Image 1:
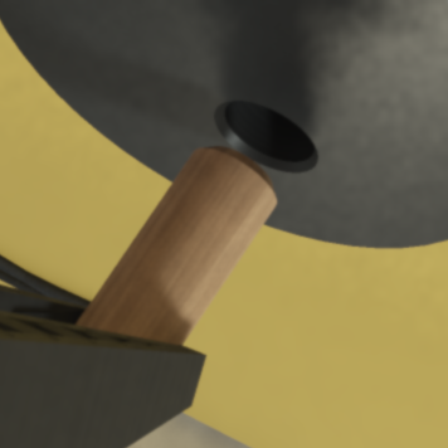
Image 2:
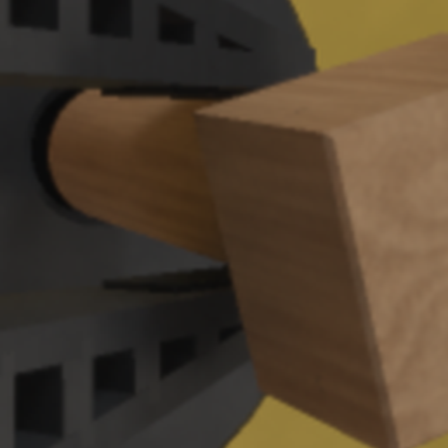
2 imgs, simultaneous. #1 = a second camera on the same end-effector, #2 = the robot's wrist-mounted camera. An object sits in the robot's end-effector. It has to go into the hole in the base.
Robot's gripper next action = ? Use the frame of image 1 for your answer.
Tilt the object's rear end 4° right and 3° closer to the camera, pivoting on its tip. Move the object 0.9 mm right and 1.4 mm farther from the camera. Then push it straight in.
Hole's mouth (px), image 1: [265, 138]
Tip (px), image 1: [240, 169]
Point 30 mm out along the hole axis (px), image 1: [177, 293]
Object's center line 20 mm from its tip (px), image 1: [172, 271]
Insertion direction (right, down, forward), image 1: [0.49, -0.86, 0.13]
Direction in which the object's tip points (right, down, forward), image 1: [0.56, -0.82, 0.08]
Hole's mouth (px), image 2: [97, 150]
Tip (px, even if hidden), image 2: [107, 150]
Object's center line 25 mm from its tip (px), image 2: [199, 172]
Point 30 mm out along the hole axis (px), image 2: [204, 150]
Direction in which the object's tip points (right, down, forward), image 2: [-0.42, -0.14, 0.90]
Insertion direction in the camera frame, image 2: [-0.42, -0.05, 0.90]
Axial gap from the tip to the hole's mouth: 7.4 mm
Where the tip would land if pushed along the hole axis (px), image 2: [84, 150]
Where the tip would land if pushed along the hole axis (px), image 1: [262, 131]
